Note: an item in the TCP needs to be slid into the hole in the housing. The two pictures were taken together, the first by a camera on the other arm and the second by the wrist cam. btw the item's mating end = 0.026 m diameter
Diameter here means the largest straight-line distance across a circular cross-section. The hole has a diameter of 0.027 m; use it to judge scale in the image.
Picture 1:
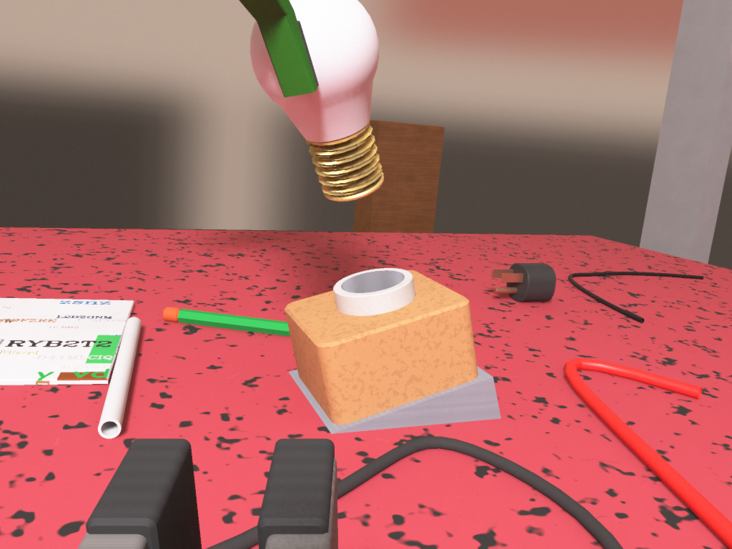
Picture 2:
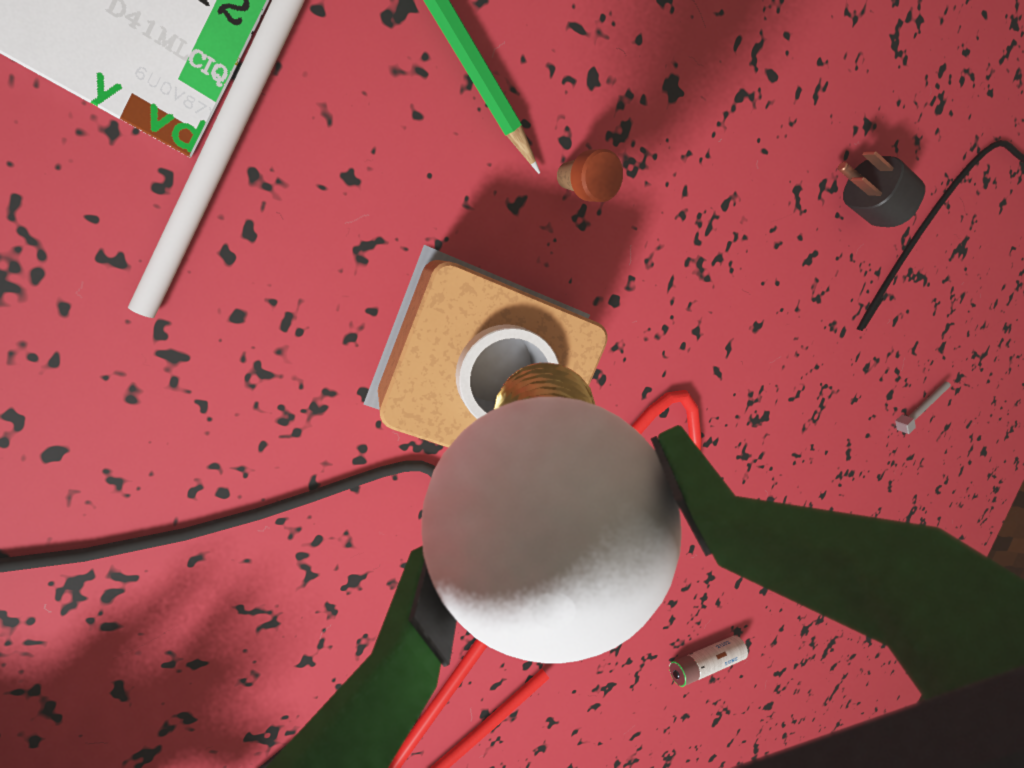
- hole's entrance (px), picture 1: [372, 281]
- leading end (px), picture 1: [354, 186]
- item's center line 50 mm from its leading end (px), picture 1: [318, 64]
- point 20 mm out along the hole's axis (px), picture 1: [364, 235]
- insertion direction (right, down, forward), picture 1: [0.16, 0.94, 0.30]
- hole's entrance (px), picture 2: [511, 379]
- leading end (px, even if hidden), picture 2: [544, 406]
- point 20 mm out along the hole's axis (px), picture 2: [526, 393]
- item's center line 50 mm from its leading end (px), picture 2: [549, 509]
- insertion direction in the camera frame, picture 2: [-0.23, -0.21, 0.95]
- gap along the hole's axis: 40 mm
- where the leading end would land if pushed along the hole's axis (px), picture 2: [510, 376]
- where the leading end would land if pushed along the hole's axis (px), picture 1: [370, 281]
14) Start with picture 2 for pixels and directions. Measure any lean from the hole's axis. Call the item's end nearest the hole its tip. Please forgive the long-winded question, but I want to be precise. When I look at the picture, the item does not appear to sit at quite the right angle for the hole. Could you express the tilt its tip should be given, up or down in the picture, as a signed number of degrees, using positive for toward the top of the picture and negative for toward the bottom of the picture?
-8°
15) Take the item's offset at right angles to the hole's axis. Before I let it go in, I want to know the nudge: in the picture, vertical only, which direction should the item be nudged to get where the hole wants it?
Down
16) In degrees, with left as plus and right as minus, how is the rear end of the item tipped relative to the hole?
+15°
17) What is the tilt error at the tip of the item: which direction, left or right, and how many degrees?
Right, 15°
